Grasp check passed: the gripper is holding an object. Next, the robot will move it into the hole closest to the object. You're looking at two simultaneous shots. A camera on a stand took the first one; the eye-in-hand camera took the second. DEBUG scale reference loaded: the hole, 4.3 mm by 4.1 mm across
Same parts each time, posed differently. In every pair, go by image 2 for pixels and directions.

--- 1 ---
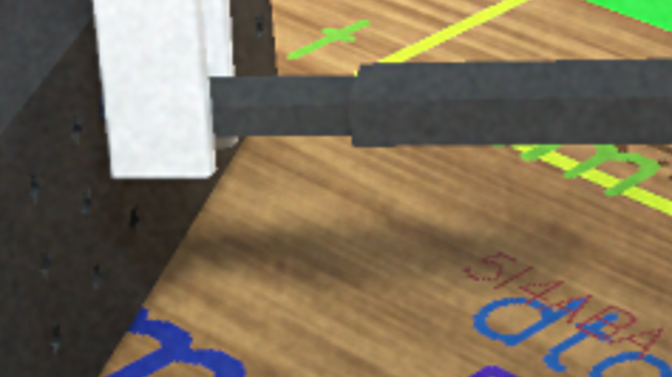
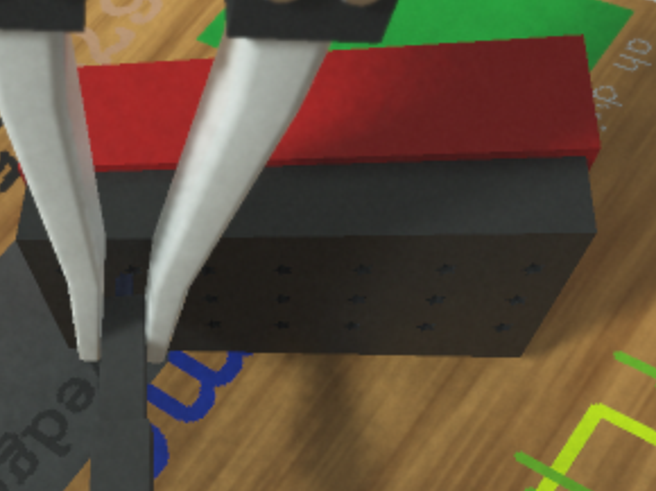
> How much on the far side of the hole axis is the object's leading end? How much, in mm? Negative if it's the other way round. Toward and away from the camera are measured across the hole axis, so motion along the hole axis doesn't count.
-3

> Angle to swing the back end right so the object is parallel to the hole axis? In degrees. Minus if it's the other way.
-6
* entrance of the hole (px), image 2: (133,270)

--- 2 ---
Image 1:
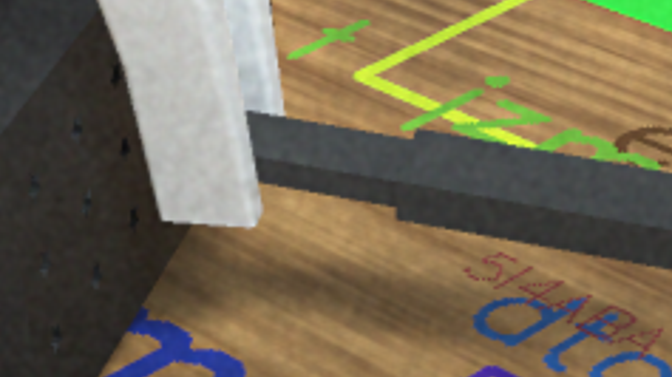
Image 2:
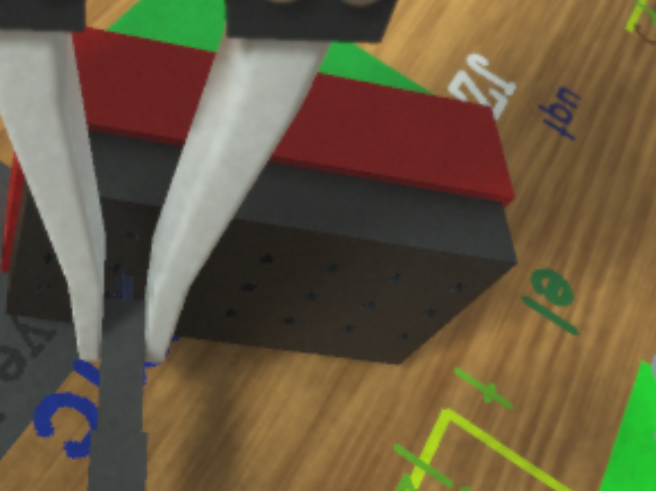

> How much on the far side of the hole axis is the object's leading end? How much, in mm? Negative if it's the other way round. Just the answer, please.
-2

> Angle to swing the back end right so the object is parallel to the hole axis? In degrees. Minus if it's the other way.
2
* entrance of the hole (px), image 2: (130,238)

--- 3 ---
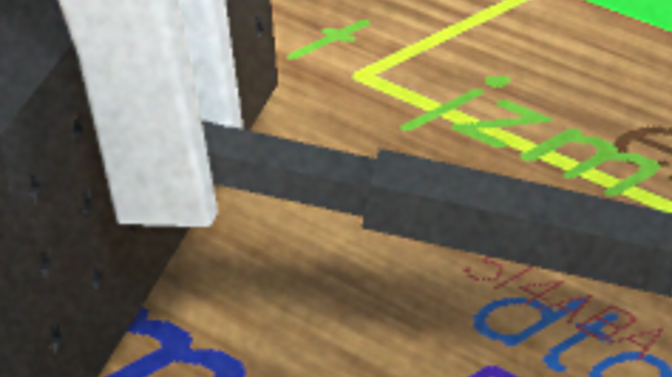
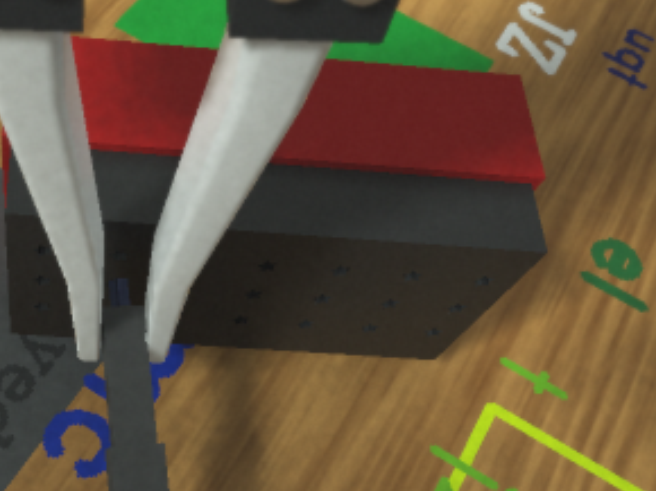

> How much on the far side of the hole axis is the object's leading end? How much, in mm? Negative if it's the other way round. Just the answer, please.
0

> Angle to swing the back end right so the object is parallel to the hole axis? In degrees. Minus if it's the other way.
-6
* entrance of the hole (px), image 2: (119,255)

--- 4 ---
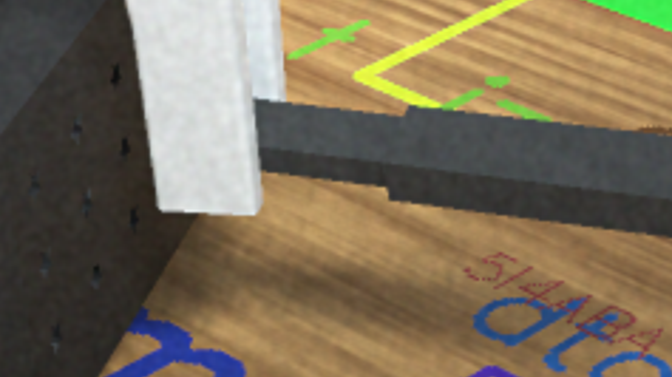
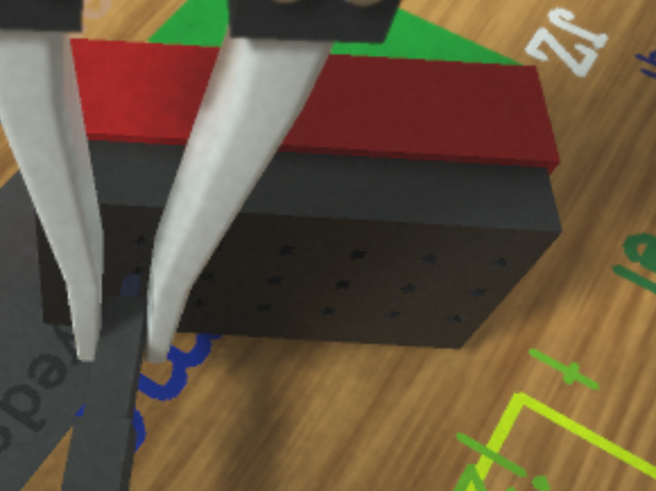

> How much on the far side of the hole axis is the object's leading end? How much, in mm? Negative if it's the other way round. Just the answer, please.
-3

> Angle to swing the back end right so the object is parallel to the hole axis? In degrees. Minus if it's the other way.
6
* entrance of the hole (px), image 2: (142,241)

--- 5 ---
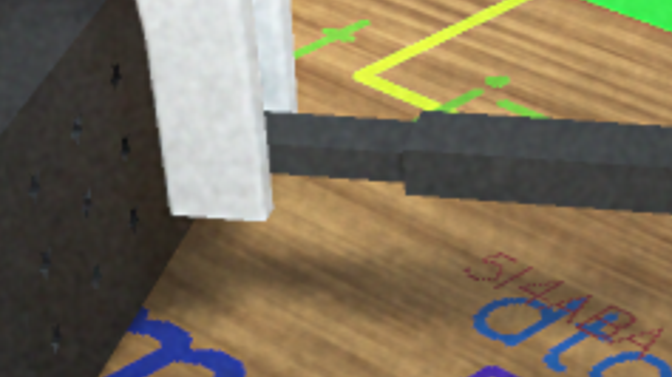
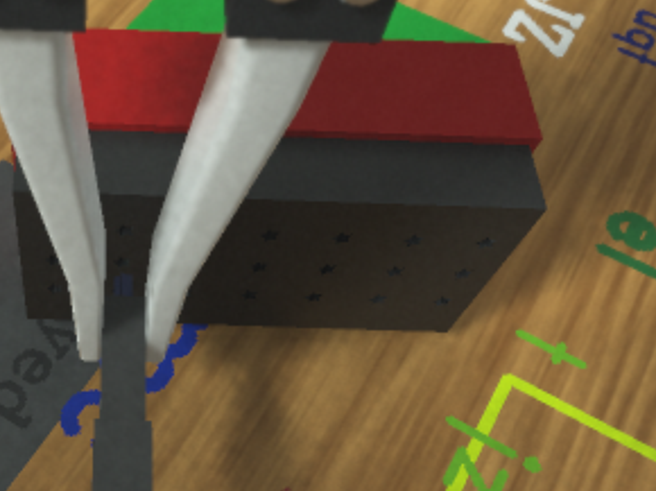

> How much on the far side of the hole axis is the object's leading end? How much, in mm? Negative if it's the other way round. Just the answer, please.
0

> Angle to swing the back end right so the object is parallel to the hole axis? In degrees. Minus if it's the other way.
0
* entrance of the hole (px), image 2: (124,230)
